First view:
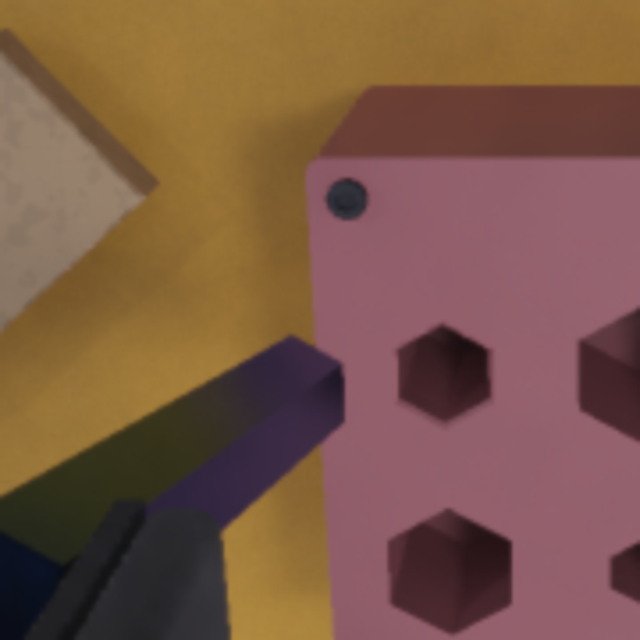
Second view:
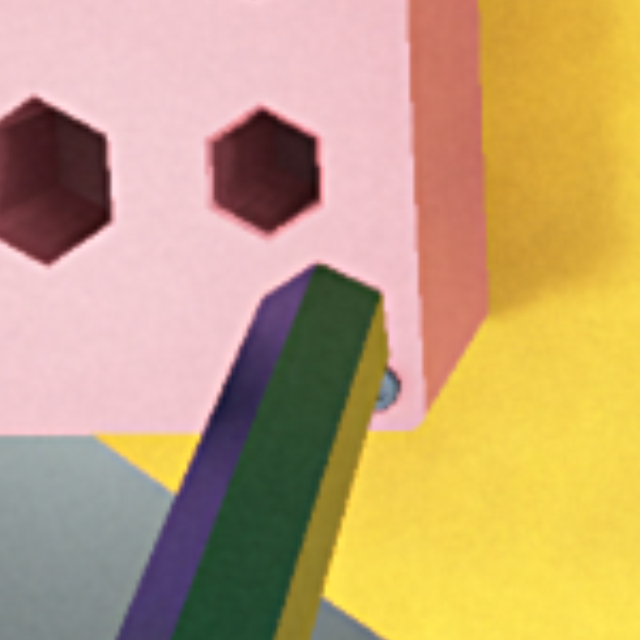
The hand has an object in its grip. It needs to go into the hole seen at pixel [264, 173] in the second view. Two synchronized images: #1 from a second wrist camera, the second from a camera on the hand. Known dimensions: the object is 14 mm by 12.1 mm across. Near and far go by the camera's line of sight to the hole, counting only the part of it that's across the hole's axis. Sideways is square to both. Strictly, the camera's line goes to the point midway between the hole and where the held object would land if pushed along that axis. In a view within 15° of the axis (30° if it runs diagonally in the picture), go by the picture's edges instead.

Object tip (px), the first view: (294, 392)
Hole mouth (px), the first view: (443, 375)
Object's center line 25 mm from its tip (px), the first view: (237, 432)
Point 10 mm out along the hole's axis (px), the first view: (436, 402)
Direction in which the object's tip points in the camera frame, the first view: [0.05, -0.13, 0.99]
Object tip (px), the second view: (326, 324)
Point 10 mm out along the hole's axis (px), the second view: (240, 188)
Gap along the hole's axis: 0.032 m
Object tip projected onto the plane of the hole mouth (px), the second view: (389, 256)
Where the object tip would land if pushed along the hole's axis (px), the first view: (336, 306)

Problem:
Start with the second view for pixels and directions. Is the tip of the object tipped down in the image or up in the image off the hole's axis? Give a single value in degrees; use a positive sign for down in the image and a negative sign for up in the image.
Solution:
-12

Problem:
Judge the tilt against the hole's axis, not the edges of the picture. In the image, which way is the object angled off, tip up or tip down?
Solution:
Tip up

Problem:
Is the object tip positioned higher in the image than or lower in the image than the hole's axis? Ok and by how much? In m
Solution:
0.010 m lower

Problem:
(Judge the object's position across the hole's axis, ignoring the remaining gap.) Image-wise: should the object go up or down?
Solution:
Up

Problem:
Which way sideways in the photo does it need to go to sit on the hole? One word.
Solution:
left

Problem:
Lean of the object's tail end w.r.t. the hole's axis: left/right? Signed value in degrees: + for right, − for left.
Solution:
3

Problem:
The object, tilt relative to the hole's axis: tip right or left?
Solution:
Left

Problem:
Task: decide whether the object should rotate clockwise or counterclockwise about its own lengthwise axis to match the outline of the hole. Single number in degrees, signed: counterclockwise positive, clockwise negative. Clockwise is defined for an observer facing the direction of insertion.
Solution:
-1
